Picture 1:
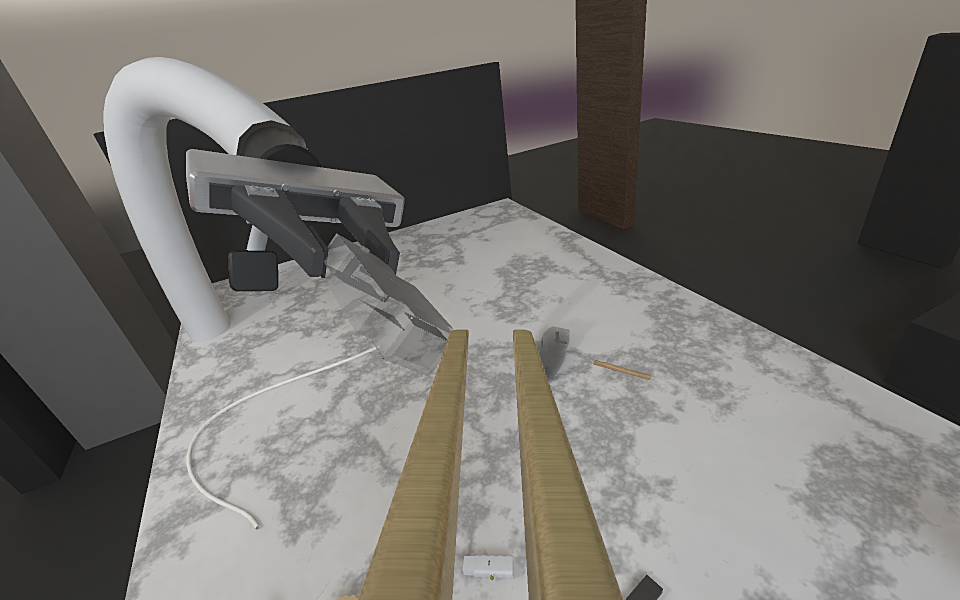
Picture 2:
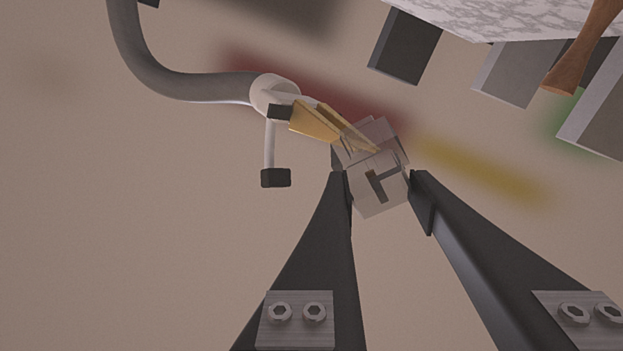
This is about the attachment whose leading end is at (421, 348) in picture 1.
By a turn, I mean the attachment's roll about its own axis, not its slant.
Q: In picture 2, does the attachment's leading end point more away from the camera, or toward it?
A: Away
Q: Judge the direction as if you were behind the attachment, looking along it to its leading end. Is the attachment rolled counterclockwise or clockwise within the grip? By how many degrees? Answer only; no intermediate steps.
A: 27° counterclockwise
